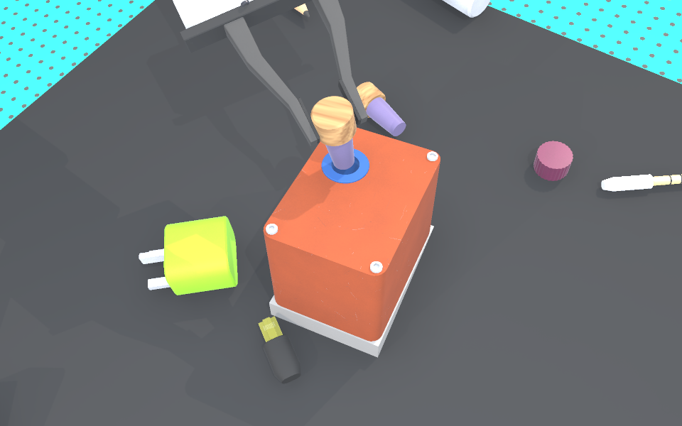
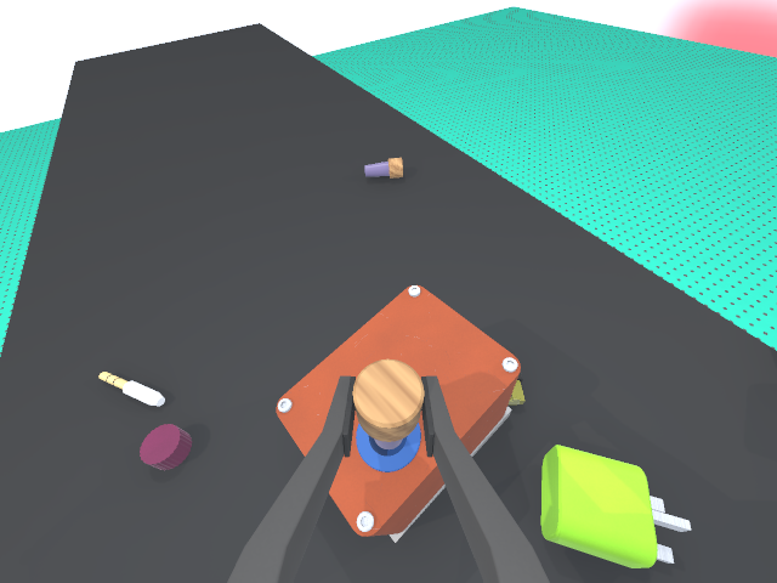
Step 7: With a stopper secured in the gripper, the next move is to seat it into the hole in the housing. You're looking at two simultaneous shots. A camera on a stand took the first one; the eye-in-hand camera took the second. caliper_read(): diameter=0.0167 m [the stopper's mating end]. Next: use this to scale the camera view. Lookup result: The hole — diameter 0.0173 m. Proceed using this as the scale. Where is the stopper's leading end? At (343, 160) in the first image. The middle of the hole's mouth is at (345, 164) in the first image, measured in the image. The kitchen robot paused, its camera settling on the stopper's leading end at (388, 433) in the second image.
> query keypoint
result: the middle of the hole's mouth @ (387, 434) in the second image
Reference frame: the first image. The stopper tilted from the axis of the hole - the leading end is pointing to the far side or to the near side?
Far side
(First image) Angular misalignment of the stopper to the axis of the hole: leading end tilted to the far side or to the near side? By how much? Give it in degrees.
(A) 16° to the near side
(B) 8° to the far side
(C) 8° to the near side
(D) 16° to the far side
B
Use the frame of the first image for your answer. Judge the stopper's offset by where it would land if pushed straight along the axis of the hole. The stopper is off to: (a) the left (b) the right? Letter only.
a
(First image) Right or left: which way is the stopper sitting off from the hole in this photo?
left
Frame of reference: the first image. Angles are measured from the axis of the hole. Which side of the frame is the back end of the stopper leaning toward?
Left
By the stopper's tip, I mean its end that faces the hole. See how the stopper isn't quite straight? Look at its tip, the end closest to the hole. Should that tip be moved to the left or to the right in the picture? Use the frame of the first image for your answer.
Left
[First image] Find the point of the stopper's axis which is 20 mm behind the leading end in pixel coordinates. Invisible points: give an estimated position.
(338, 141)
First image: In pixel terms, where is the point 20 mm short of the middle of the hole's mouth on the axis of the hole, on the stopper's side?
(345, 140)
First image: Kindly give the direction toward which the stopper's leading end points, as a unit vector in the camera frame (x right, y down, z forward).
[0.15, 0.51, 0.85]
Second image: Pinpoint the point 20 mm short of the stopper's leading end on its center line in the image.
(388, 418)
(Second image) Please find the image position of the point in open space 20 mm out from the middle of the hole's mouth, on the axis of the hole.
(378, 423)
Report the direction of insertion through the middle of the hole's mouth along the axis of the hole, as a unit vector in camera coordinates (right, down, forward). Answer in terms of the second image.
[0.18, 0.56, 0.81]
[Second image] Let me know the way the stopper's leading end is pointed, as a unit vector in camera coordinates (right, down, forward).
[0.00, 0.63, 0.78]
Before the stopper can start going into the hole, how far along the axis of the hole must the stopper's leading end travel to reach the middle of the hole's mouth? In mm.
3.1 mm
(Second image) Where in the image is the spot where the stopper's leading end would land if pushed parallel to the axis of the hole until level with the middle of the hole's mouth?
(389, 435)
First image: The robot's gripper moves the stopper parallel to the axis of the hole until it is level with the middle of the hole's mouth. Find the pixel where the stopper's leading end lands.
(343, 164)
